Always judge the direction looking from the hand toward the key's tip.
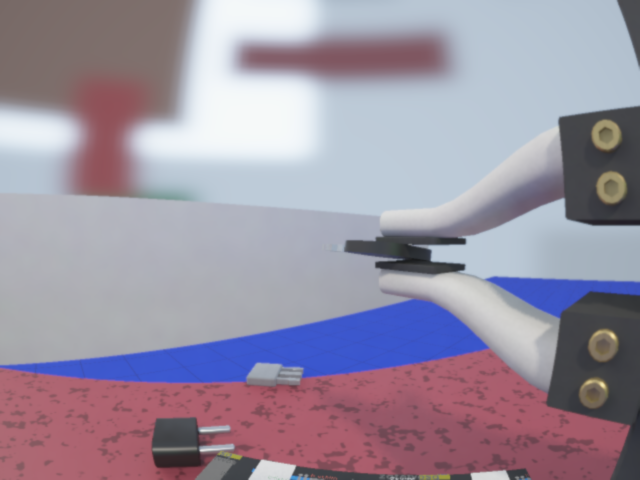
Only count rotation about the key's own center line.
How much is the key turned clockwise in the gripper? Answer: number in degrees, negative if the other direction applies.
7.7
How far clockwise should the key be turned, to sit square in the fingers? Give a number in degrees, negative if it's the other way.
-7.7
